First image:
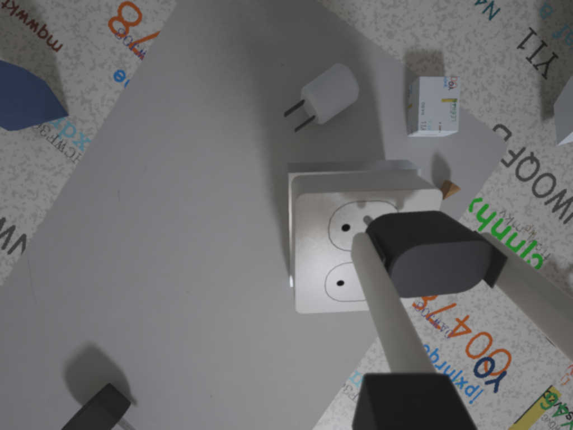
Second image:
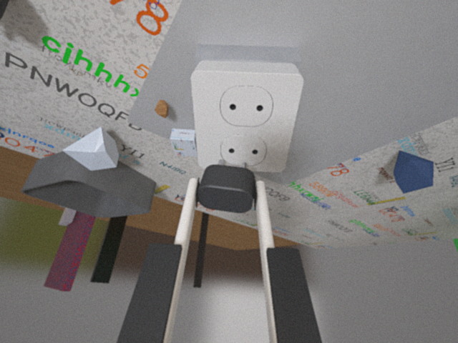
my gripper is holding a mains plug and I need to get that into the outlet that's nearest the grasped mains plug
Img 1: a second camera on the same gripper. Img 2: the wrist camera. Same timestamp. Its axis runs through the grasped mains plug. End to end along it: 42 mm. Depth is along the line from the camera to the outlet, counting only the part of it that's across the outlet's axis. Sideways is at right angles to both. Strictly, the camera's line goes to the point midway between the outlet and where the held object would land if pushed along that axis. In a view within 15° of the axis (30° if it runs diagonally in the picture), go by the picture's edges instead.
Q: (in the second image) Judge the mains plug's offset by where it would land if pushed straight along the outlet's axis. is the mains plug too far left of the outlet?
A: yes

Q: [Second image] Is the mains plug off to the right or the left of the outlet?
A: It's off to the left.

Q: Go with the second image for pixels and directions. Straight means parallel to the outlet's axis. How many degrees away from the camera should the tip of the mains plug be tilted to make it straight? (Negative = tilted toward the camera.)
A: 2°

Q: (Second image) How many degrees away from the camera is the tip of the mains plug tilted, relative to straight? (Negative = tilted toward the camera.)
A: -2°

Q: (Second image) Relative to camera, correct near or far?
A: Near

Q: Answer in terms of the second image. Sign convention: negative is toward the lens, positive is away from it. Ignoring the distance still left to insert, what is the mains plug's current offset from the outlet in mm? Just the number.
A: 8

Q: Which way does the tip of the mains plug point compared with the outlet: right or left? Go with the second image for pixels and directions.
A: Right
